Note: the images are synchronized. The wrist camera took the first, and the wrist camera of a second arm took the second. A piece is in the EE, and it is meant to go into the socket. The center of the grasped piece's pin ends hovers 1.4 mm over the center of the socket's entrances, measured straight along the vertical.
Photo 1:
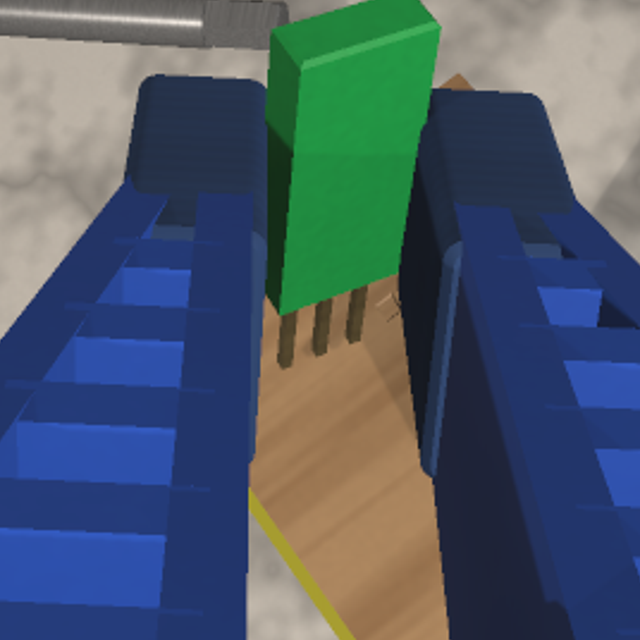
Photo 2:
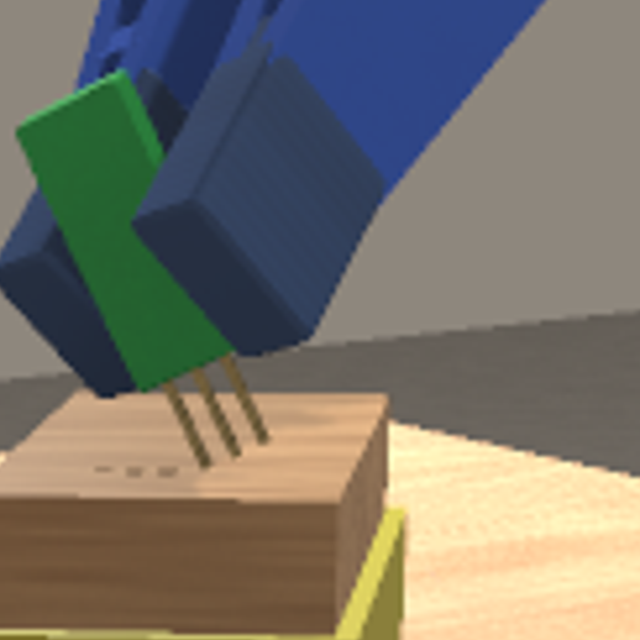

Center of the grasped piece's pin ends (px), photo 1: (318, 351)
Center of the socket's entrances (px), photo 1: (419, 284)
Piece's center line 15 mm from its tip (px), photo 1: (336, 199)
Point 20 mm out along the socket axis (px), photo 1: (363, 175)
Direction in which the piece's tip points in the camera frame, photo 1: [-0.04, 0.69, 0.72]
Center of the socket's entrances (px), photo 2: (134, 471)
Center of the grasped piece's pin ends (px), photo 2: (236, 455)
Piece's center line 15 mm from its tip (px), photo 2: (152, 276)
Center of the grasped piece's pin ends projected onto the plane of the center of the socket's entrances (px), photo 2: (236, 473)
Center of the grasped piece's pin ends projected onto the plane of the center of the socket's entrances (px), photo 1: (323, 356)

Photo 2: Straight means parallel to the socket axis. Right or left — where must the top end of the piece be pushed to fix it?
It must be pushed to the right.

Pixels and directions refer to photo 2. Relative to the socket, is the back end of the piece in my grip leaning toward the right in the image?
No

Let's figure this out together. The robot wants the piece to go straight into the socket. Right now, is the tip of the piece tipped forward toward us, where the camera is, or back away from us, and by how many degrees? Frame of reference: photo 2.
Back away from us, 5 degrees.

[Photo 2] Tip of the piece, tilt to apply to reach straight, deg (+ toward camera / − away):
5°

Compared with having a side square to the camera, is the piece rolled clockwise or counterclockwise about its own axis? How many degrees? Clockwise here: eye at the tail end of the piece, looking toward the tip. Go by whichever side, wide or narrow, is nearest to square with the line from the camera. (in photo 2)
Hard to tell from this view: probably between 37 deg clockwise and 4 deg clockwise. A closer look or another angle would help.

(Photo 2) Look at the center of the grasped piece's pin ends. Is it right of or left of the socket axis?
Right

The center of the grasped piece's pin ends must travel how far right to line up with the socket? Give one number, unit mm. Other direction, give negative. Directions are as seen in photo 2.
-8.0

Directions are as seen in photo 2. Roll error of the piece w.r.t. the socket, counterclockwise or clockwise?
Clockwise

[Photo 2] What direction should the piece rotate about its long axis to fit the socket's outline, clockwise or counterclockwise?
Counterclockwise

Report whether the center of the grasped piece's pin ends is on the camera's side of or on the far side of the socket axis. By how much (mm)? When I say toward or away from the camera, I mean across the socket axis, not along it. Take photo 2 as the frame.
Camera's side, 1.2 mm

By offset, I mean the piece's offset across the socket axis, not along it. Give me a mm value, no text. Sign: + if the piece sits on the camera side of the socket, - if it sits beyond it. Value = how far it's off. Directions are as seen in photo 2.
1.2

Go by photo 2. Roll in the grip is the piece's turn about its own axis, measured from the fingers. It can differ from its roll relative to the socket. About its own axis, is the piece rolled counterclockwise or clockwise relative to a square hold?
Counterclockwise
